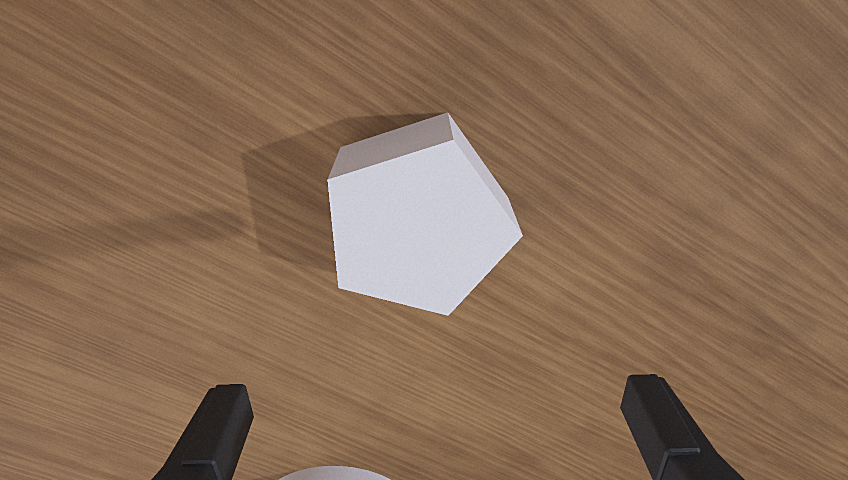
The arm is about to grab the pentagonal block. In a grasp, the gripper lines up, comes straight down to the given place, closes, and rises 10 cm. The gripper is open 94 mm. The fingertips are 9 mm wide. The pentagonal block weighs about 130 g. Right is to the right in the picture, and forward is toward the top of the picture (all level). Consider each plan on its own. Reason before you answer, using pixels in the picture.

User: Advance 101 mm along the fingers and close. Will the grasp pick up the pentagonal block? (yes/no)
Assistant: Open fingertips: [318, 218] and [538, 213]
Their height above the table: 18 mm
Way in: clear.
The fingers overlap it by 19 mm from their tips.
Width at the pads: 74 mm
Once gripped, the pads press on it head-on.
Weight: about 130 g
Center of mass: [418, 215], 5 mm horizontally from the middle of where it's gripped
The pads can hold that.
Answer: yes

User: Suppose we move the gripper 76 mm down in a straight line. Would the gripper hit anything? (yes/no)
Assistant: Path of the gripper's tip: [437, 396] to [429, 245]
Height above the table: 119 mm to 43 mm
Nothing is in the way.
Answer: no

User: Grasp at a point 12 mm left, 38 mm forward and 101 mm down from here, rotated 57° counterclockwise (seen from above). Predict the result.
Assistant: Open fingertips: [342, 219] and [467, 17]
Their height above the table: 18 mm
Way in: a finger hits the pentagonal block at [341, 259].
Answer: A finger hits the pentagonal block on the way in.

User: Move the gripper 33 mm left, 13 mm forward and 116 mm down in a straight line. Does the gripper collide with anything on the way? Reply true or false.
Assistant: Path of the gripper's tip: [437, 396] to [351, 175]
Height above the table: 119 mm to 3 mm
After 88 mm, a finger hits the pentagonal block at [497, 200].
Answer: true

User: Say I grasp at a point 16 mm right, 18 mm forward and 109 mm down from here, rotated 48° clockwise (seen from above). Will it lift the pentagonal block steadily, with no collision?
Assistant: Open fingertips: [387, 88] and [533, 239]
Their height above the table: 10 mm
Way in: clear.
The fingers overlap it by 27 mm from their tips.
Width at the pads: 56 mm
Once gripped, the pads press on it about 20° from head-on.
Weight: about 130 g
Center of mass: [418, 215], 28 mm horizontally from the middle of where it's gripped
The pads can hold that.
Answer: Yes.

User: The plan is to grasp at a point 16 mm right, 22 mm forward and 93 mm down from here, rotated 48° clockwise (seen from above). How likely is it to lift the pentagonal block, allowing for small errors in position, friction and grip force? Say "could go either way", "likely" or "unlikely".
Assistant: Open fingertips: [382, 86] and [541, 248]
Their height above the table: 26 mm
Way in: clear.
The fingers overlap it by 10 mm from their tips.
Width at the pads: 54 mm
Once gripped, the pads press on it about 20° from head-on.
Weight: about 130 g
Center of mass: [418, 215], 30 mm horizontally from the middle of where it's gripped
The pads can hold that.
Answer: likely
